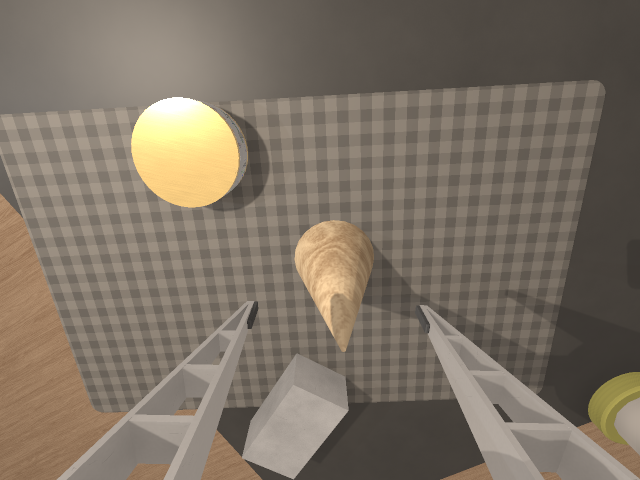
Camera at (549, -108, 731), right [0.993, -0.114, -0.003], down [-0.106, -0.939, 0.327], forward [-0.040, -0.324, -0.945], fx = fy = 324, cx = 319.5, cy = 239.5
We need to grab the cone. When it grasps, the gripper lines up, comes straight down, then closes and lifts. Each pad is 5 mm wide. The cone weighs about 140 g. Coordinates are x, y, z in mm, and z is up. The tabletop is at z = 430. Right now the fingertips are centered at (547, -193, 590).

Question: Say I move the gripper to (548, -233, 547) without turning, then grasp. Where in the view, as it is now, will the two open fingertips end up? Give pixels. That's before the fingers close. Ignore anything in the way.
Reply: (281, 324) and (399, 327)

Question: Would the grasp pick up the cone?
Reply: Yes

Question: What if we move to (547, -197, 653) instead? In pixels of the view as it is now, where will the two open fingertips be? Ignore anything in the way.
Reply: (223, 421) and (470, 426)

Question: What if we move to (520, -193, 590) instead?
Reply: (204, 310) and (360, 314)

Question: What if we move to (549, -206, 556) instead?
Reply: (276, 295) and (404, 298)

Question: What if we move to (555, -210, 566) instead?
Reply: (284, 308) and (418, 311)

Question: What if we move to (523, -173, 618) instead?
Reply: (175, 304) and (373, 308)

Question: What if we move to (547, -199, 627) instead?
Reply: (243, 366) and (441, 371)

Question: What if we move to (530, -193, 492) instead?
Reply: (259, 243) and (359, 245)

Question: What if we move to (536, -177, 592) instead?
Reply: (228, 281) and (391, 285)
